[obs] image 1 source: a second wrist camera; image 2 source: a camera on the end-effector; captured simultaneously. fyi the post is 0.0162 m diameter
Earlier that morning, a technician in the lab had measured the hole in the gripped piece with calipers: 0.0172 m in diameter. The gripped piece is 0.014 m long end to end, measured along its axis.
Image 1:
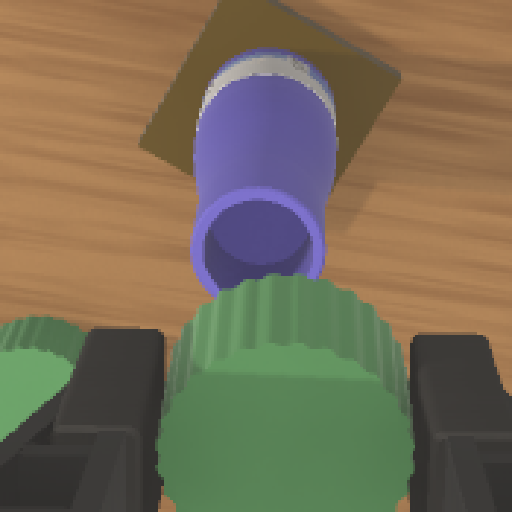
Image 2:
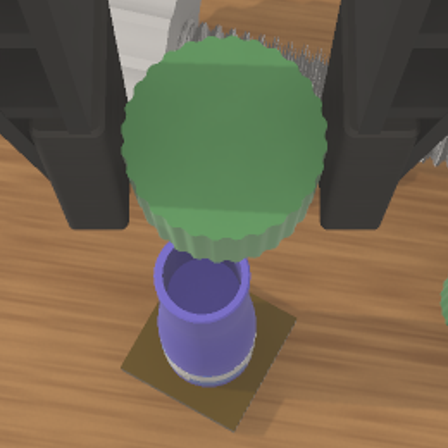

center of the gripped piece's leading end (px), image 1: (287, 381)
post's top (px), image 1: (258, 252)
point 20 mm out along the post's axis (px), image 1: (253, 312)
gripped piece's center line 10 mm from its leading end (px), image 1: (286, 434)
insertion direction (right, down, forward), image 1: [0.00, -0.36, 0.93]
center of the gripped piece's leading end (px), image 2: (224, 171)
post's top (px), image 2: (202, 275)
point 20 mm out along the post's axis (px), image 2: (198, 242)
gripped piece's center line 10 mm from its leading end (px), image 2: (224, 148)
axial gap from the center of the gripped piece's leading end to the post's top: 44 mm
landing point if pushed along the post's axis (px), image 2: (225, 261)
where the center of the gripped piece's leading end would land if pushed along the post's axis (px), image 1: (290, 233)
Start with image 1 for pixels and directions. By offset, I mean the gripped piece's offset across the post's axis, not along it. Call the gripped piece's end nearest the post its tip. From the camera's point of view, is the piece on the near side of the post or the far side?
The near side.
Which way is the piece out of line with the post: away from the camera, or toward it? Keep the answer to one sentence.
It is out of line toward the camera.
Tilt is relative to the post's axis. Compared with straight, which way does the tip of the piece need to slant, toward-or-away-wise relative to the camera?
Away from the camera
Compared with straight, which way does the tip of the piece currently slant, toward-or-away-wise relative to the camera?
Toward the camera
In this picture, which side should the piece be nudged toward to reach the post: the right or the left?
It should be nudged toward the left.
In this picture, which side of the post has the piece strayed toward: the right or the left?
It has strayed toward the right.
